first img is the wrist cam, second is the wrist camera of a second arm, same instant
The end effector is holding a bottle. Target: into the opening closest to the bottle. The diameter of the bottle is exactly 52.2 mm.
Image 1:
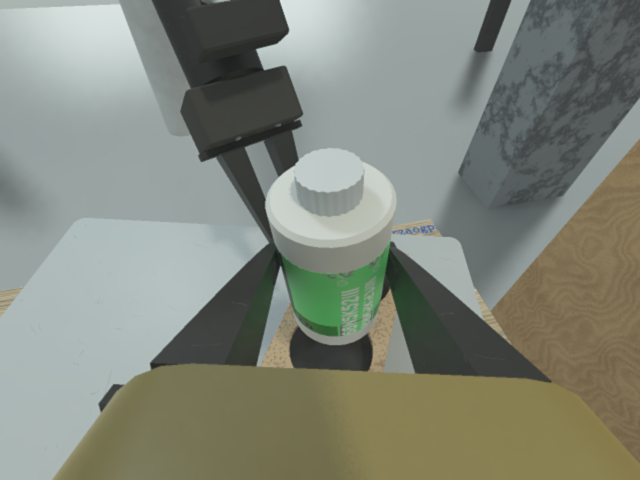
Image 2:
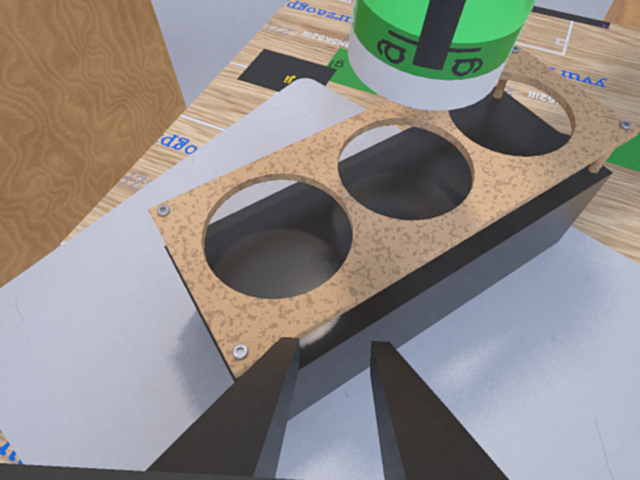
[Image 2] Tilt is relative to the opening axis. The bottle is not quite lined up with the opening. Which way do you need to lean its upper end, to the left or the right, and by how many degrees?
To the left, 4°
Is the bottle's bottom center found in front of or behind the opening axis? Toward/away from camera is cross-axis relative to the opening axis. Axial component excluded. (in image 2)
In front
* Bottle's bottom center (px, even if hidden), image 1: (335, 304)
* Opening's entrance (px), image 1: (331, 346)
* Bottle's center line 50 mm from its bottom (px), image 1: (333, 255)
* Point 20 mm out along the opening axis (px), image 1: (332, 335)
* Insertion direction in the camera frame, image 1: [-0.02, 0.65, 0.76]
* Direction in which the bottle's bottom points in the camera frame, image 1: [0.06, 0.64, 0.76]
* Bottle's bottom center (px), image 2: (421, 61)
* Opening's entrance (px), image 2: (405, 165)
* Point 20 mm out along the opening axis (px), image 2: (412, 132)
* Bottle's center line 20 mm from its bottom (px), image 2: (437, 6)
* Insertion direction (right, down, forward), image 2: [0.00, 0.56, 0.83]
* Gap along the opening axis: 56 mm
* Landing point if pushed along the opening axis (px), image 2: (400, 169)
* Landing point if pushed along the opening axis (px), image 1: (331, 342)
